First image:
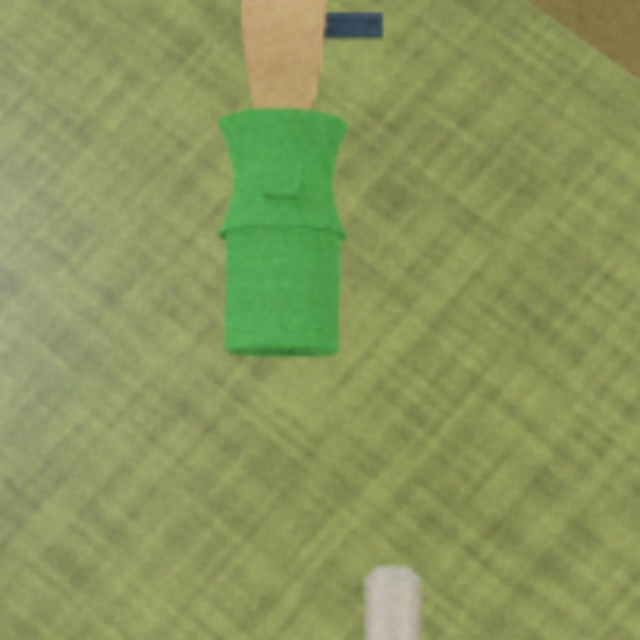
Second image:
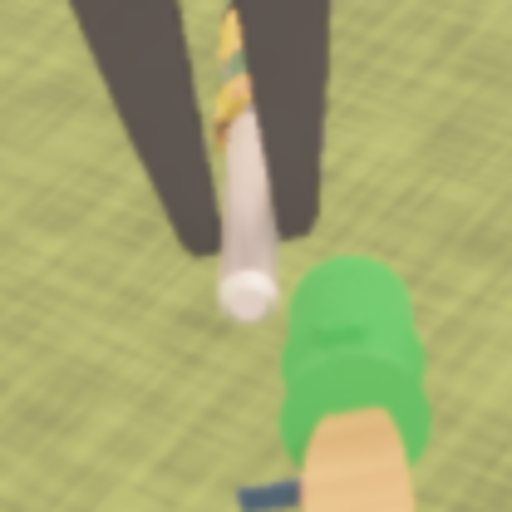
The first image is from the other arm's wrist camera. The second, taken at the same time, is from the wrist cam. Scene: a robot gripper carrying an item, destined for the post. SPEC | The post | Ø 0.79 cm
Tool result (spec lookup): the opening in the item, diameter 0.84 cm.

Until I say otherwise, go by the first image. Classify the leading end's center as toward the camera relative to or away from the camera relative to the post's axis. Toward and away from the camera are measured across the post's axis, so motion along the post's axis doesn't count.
toward
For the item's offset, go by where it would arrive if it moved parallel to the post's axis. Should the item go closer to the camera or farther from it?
Farther
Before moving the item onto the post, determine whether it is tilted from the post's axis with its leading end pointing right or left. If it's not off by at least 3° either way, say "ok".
ok
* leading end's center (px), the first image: [282, 353]
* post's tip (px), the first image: [392, 567]
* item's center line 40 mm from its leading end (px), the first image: [284, 19]
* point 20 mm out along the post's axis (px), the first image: [393, 417]
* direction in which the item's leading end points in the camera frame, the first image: [-0.01, 0.99, 0.12]
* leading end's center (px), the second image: [350, 311]
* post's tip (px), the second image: [248, 303]
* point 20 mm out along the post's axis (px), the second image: [245, 372]
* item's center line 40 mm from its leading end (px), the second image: [357, 482]
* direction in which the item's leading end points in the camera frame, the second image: [0.02, -0.50, 0.87]
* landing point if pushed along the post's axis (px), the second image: [343, 220]
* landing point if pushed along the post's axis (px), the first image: [283, 572]
